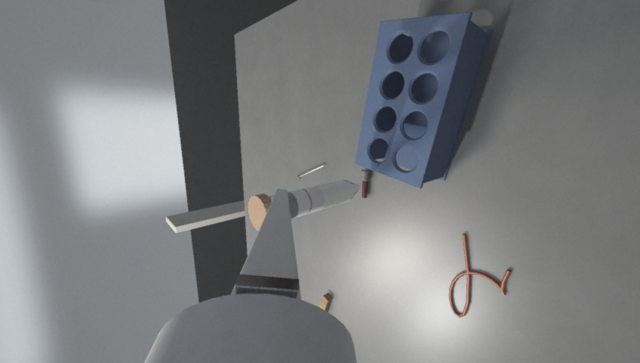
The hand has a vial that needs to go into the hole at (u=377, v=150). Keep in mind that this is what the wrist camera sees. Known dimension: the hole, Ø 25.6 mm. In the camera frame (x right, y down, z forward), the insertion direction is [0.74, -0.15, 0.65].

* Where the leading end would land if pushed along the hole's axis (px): (368,184)
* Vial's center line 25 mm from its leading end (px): (342,191)
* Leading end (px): (357,187)
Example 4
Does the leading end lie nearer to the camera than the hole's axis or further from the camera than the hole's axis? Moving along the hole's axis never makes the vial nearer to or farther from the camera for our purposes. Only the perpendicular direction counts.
Further
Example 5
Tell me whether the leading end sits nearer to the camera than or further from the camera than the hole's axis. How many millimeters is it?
20.3 mm further
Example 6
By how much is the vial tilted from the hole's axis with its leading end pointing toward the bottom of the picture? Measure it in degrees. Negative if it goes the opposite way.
0
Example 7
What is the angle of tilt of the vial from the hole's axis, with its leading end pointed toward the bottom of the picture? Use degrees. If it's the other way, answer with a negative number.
0
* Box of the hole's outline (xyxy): [368, 138, 388, 161]
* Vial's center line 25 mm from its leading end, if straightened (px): (342,191)
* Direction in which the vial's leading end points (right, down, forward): [0.73, -0.16, 0.66]
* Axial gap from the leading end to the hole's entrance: 20.2 mm
